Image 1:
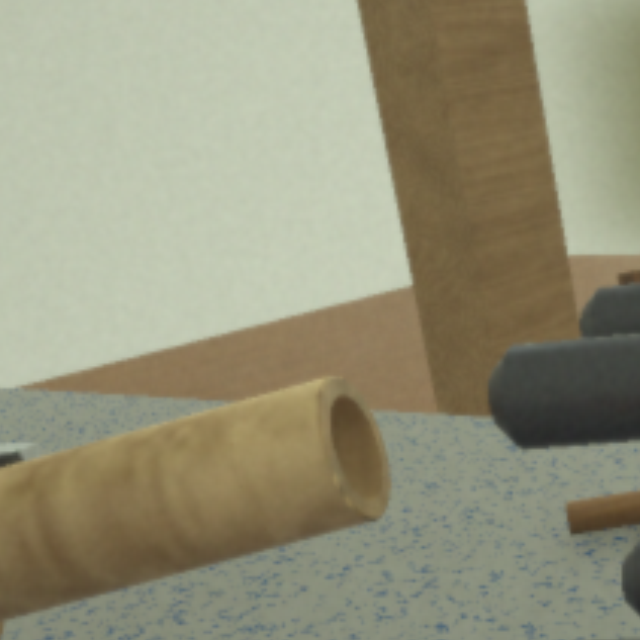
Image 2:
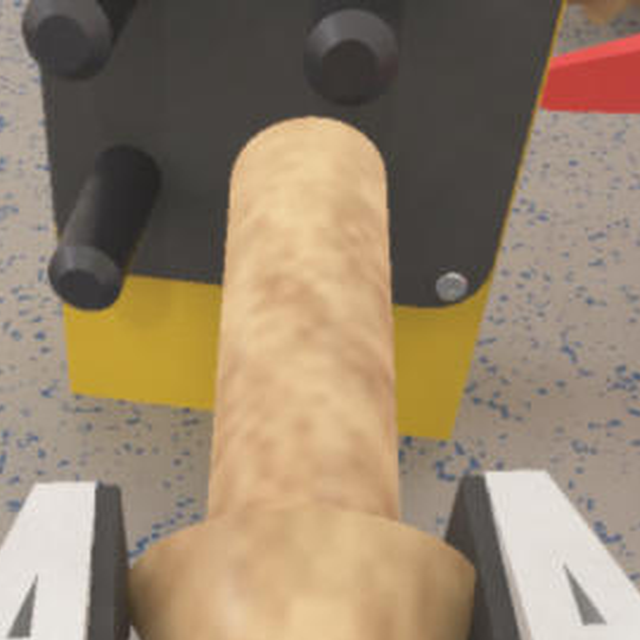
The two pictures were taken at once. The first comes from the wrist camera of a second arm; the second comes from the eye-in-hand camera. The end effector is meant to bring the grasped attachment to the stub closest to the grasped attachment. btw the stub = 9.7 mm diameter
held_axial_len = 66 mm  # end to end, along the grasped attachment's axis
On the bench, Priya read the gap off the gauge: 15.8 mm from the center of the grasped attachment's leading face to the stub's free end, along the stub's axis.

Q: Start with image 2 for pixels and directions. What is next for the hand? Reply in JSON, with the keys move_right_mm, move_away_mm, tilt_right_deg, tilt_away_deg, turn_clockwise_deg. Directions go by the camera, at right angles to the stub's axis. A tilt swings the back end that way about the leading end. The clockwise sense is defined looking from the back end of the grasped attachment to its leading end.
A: {"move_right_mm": 1.9, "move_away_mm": -4.2, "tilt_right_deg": -7, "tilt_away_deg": -9, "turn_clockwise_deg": 0}
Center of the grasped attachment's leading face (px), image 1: [357, 447]
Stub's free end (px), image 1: [499, 399]
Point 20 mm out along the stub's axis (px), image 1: [295, 416]
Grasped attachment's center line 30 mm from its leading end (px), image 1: [68, 526]
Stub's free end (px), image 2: [349, 68]
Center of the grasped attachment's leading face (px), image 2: [307, 183]
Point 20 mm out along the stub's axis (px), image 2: [332, 167]
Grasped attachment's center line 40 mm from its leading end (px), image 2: [302, 537]
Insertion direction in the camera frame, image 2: [0.17, -0.74, 0.65]
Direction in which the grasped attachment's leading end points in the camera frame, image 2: [0.07, -0.85, 0.52]
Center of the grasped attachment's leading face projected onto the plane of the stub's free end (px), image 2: [323, 106]
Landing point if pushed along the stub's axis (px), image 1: [515, 435]
